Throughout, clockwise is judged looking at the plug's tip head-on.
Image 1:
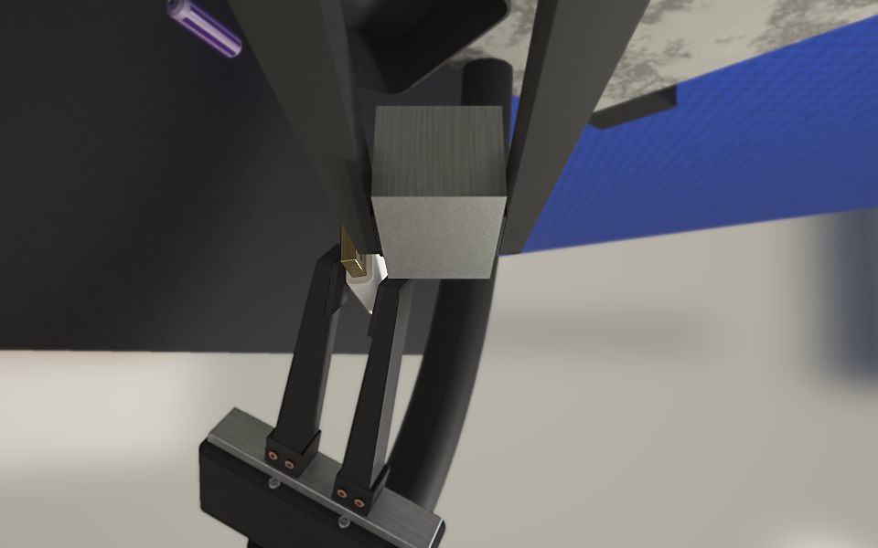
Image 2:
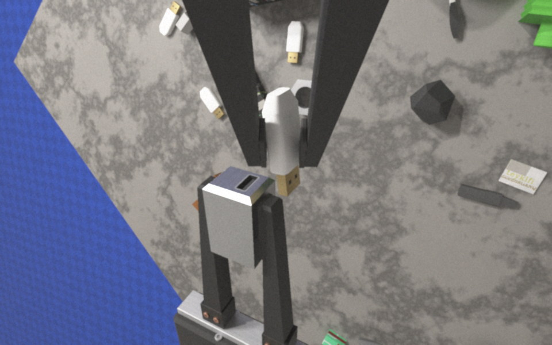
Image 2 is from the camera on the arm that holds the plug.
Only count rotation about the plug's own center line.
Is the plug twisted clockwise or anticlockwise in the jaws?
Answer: anticlockwise

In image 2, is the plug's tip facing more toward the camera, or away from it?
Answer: away

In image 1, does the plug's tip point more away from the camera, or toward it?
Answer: toward
